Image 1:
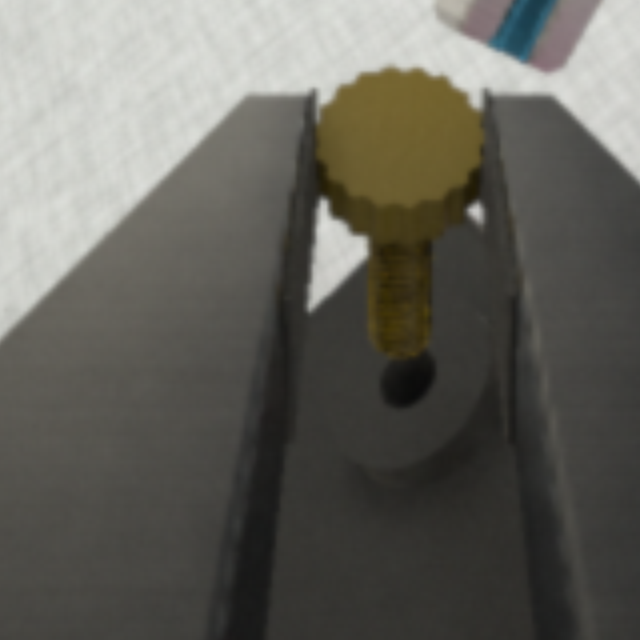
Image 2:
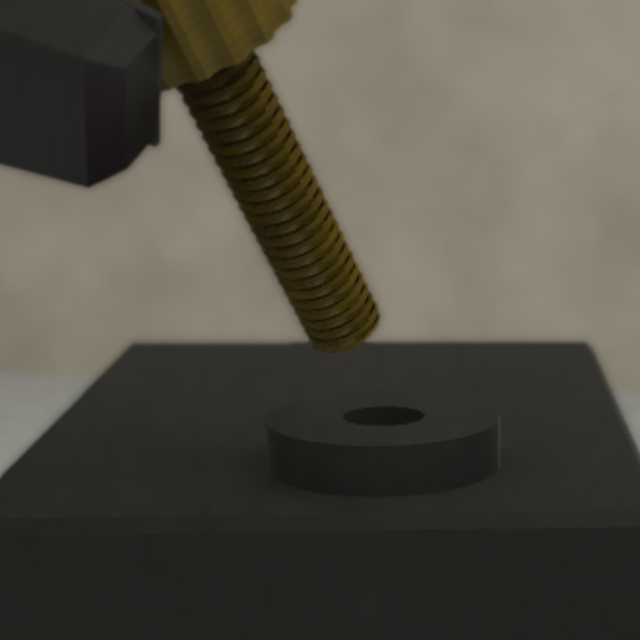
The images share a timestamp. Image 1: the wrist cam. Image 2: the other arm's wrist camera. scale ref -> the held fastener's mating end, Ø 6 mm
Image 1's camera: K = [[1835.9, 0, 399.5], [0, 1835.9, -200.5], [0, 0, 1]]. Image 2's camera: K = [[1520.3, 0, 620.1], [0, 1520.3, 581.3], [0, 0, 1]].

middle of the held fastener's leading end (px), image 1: [399, 332]
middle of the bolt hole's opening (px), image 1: [407, 377]
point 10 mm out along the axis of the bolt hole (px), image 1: [351, 327]
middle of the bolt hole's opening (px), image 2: [383, 415]
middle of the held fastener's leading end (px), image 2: [346, 328]
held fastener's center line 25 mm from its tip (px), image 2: [198, 34]
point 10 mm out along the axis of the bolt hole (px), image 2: [379, 290]
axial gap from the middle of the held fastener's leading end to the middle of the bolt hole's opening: 0.008 m
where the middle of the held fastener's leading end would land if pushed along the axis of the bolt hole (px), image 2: [350, 425]
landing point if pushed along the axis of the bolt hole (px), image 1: [442, 370]
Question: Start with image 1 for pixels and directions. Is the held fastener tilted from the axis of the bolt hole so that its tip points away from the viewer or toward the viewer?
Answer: away
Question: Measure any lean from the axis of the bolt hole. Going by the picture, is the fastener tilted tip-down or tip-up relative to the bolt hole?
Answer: tip-down
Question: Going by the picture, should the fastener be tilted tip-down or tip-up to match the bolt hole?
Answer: tip-up
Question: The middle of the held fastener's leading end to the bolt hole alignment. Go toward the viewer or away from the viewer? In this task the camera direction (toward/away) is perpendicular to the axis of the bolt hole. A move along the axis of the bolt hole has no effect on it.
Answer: away
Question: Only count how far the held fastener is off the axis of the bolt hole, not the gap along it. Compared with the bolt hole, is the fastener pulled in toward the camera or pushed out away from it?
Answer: Pulled in
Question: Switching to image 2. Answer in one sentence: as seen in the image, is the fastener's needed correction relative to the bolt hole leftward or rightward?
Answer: Its needed correction is rightward.
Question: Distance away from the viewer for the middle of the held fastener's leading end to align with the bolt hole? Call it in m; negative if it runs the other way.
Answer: 0.003
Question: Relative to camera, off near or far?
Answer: Near
